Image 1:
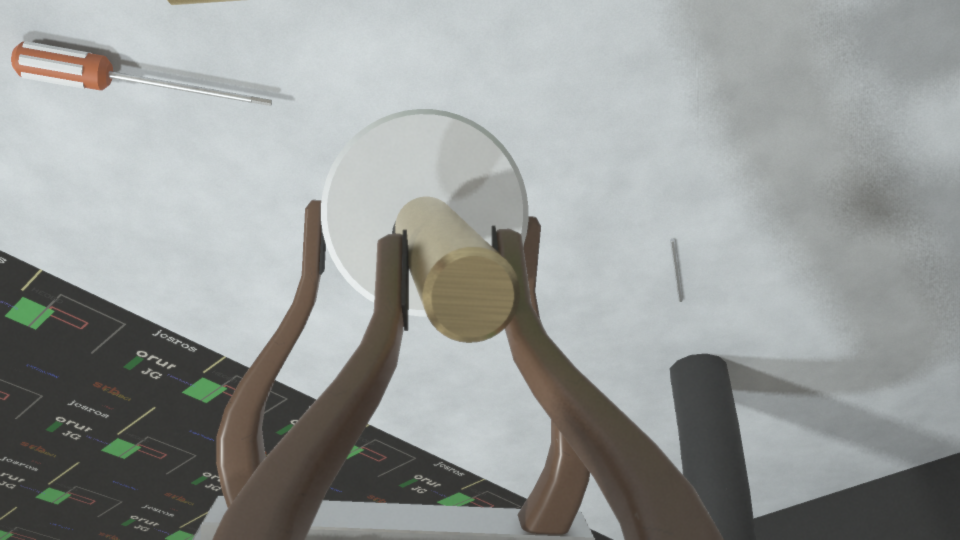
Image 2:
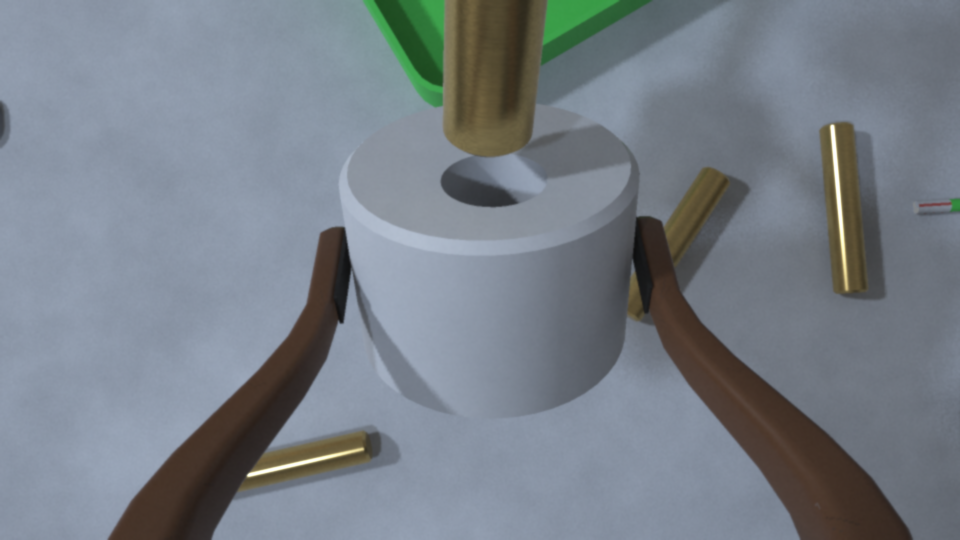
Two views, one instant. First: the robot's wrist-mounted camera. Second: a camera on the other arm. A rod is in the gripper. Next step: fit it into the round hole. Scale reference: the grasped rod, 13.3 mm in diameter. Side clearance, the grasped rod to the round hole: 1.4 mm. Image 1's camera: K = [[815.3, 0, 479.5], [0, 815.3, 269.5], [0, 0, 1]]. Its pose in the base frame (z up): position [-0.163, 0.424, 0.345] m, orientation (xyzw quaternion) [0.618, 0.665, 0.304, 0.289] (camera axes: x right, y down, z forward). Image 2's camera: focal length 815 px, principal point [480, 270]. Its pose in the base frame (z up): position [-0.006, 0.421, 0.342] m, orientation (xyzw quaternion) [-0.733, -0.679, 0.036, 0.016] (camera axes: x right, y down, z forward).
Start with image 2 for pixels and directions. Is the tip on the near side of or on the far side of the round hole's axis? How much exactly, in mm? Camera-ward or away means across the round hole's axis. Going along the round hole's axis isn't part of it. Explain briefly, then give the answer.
Tip at [487, 133], round hole at [493, 178]
Gap along the axis ≈ 6.5 mm
Pushed straight in, it lands at [488, 172]
Its miss has a component of 6.7 px to the far side
Scale that way ≈ 3.31 px/mm
Offset = 6.7 / 3.31 = 2.0 mm
=> far side, 2.0 mm

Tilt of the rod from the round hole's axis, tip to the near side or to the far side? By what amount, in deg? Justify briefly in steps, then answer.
If it were straight, the rod would be seen about 63° from end-on
It's seen about 53° from end-on
Its rear end leans 63 - 53 = 10° to the near side, so its tip points to the far side
=> far side, 10 degrees

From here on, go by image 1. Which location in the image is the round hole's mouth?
[427, 237]

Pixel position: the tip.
[425, 226]

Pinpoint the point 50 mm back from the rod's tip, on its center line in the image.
[454, 269]

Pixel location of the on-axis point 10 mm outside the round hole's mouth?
[429, 235]

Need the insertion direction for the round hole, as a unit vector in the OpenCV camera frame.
[-0.09, -0.01, 1.00]

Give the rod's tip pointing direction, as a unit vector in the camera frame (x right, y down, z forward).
[-0.16, -0.19, 0.97]

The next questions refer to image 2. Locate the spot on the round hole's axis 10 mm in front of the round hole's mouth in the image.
[492, 117]

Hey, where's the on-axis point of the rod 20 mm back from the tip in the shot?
[495, 9]

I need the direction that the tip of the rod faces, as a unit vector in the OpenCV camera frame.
[-0.05, 0.69, 0.72]

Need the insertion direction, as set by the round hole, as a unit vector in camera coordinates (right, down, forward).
[0.04, 0.80, 0.59]

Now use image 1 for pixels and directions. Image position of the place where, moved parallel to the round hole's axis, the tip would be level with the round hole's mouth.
[425, 227]

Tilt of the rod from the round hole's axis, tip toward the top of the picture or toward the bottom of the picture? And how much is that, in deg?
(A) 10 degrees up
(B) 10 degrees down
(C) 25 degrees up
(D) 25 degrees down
A

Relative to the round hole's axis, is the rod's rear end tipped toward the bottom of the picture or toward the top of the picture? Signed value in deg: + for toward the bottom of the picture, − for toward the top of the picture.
10

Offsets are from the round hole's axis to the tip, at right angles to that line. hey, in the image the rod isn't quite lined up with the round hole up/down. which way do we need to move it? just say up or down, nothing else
down

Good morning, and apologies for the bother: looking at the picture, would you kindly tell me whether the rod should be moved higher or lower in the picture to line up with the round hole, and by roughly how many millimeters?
Lower, by 2.1 mm
